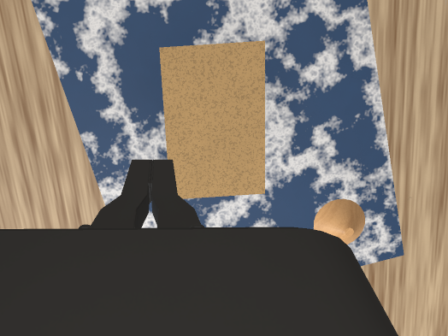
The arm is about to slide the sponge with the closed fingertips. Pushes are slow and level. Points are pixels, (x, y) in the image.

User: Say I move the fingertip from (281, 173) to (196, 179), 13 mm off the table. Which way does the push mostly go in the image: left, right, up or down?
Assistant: left

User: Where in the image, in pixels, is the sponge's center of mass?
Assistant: (212, 121)

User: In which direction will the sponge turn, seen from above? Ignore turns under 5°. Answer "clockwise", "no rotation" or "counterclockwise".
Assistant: clockwise
